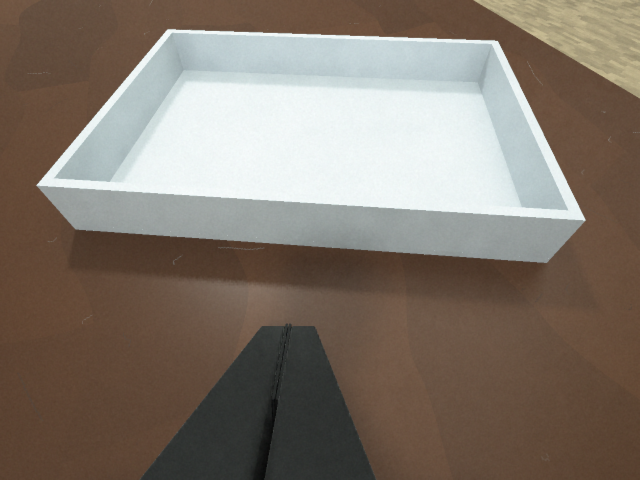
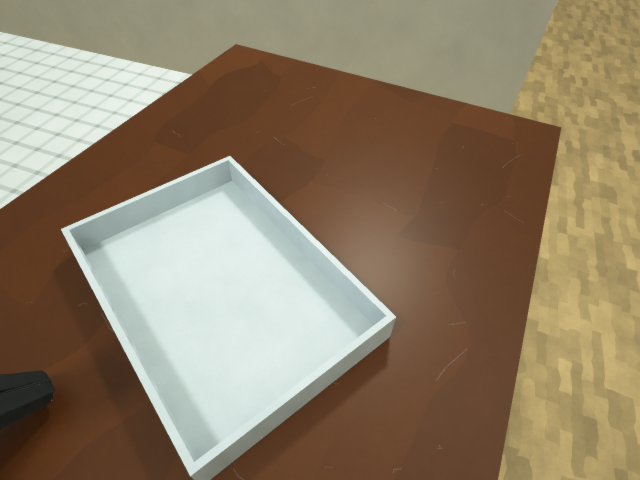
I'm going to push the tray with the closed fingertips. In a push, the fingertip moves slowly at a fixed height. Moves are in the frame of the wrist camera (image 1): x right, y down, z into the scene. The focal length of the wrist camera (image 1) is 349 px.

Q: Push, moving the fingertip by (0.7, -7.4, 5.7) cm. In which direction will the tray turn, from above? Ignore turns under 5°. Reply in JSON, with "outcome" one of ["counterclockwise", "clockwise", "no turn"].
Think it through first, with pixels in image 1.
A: The push goes from (288, 336) to (315, 142).
In image 1, it goes mostly up.
The center of mass is at (317, 131).
The push's line passes through the center of mass.
Pushing up, through the center of mass, slides it with almost no turn.
Answer: {"outcome": "no turn"}
